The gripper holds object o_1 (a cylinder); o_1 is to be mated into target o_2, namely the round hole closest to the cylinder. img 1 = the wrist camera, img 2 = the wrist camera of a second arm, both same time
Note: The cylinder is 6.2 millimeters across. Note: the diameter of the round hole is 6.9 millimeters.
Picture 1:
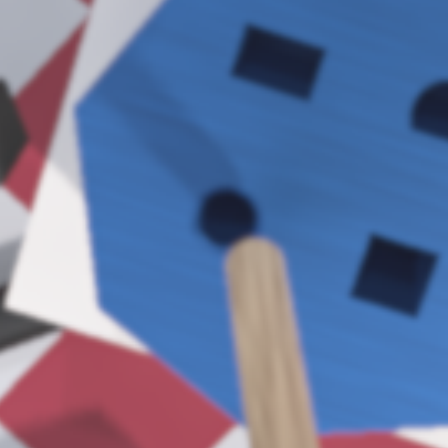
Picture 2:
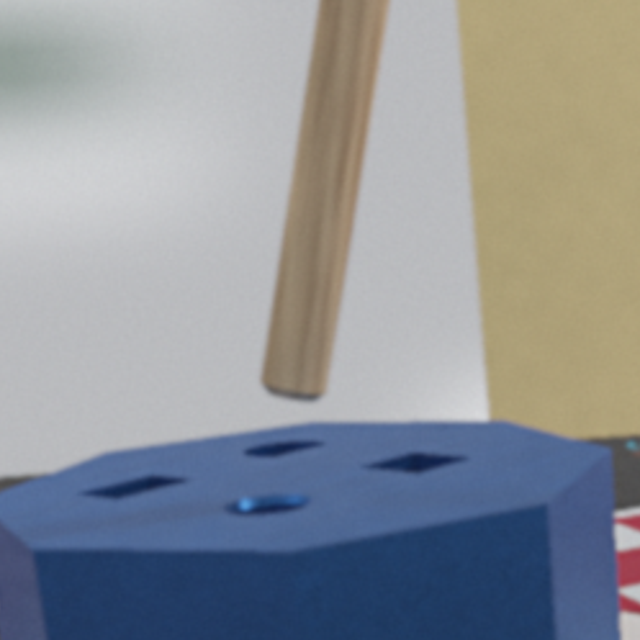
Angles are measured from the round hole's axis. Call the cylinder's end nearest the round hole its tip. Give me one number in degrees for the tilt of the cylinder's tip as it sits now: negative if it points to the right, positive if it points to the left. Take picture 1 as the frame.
+13°
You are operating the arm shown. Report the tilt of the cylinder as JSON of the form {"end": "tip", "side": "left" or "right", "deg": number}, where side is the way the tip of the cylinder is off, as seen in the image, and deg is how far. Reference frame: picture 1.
{"end": "tip", "side": "left", "deg": 13}
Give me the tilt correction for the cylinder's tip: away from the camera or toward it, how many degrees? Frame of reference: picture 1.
Away from the camera, 8°
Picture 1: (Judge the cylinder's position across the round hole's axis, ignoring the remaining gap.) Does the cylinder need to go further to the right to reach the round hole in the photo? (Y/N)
N
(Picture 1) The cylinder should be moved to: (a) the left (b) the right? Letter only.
a
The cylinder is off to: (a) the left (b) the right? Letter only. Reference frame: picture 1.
b
